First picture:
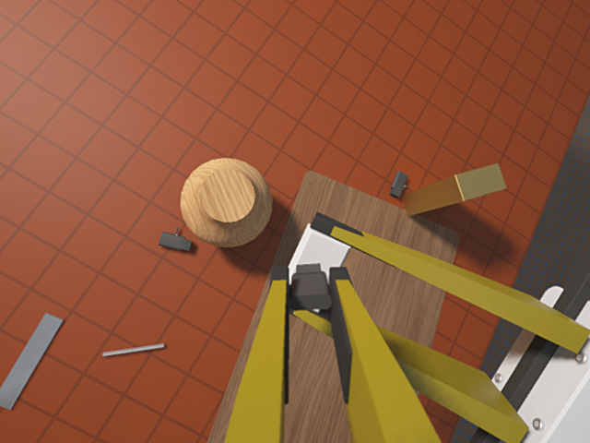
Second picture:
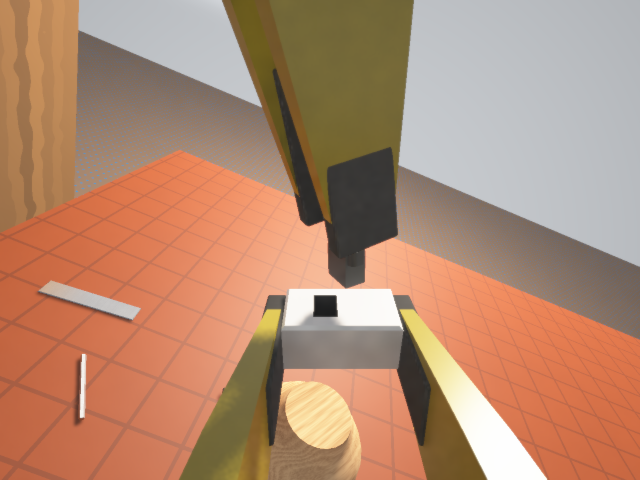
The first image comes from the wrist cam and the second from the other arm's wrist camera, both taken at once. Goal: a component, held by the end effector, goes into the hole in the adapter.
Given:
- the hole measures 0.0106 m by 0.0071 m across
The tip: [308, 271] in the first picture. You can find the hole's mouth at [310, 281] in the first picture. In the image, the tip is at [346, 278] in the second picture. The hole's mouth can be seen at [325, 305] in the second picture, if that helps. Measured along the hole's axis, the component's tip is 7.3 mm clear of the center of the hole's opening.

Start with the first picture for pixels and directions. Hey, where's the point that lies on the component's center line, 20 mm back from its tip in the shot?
[309, 290]
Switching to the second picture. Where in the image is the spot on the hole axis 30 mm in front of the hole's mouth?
[326, 216]
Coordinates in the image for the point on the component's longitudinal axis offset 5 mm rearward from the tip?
[346, 264]
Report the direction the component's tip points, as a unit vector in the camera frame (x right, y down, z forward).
[0.04, 0.90, 0.44]
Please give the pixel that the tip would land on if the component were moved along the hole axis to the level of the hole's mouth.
[345, 297]
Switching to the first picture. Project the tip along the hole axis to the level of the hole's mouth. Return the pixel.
[307, 265]
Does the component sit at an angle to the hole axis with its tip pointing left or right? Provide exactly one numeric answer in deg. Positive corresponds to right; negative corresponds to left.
2
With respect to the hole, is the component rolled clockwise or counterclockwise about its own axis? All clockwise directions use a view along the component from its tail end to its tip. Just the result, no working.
Counterclockwise
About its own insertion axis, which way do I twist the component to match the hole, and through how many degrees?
Clockwise, through 28 degrees.
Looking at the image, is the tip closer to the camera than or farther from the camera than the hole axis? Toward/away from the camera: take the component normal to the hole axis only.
Closer
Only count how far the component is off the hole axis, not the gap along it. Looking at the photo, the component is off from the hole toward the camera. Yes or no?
Yes
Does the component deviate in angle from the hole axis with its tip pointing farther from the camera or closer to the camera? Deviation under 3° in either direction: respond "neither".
neither
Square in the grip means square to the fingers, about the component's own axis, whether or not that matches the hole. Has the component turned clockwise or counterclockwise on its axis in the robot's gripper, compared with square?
Counterclockwise
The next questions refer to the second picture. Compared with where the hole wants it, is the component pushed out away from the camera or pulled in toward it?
Pushed out
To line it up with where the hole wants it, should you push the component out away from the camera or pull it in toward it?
Pull in
